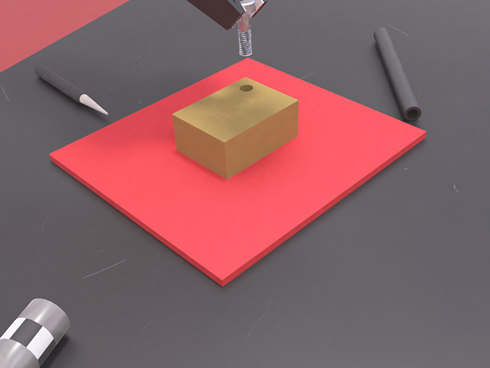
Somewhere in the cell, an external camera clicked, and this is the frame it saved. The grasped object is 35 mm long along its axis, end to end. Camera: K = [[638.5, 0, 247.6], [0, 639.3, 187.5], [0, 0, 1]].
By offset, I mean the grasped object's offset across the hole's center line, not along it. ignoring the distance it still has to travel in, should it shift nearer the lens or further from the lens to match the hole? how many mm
further from the lens, 5.4 mm
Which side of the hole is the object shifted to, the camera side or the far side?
The camera side, 5.4 mm.
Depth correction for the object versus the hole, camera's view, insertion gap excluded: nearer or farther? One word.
farther
